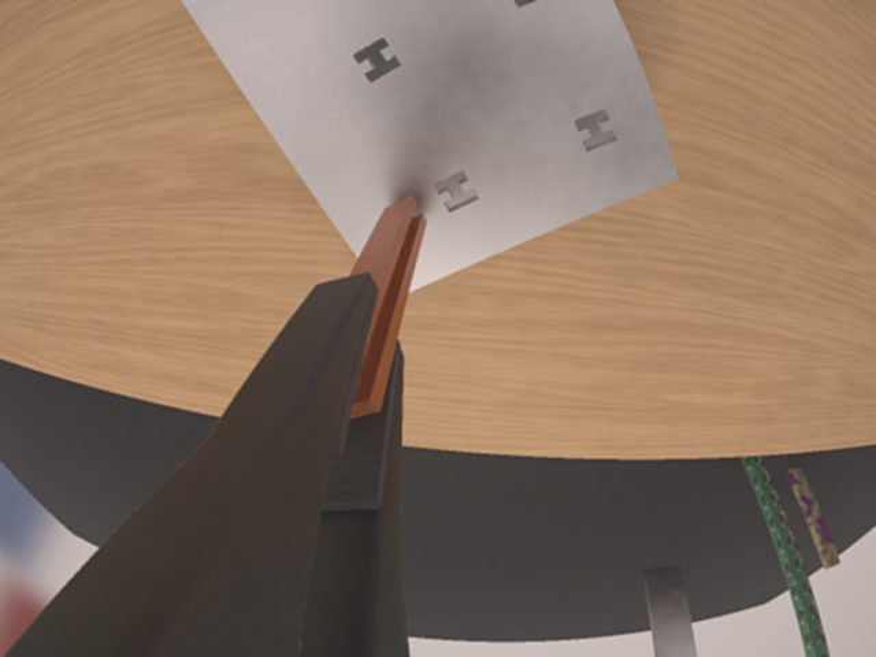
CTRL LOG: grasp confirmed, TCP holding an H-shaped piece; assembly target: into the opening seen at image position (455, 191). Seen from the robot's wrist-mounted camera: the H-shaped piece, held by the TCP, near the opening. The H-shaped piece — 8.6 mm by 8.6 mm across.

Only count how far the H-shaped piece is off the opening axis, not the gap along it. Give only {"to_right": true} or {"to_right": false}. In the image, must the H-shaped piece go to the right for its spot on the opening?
{"to_right": true}
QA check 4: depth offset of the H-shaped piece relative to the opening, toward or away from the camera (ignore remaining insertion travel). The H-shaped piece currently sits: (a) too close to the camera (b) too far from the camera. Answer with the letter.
b
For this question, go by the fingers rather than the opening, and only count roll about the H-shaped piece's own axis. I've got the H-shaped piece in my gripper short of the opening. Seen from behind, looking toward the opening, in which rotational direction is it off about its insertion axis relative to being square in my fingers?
Counter-clockwise
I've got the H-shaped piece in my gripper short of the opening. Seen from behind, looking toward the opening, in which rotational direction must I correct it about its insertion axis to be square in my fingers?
Clockwise
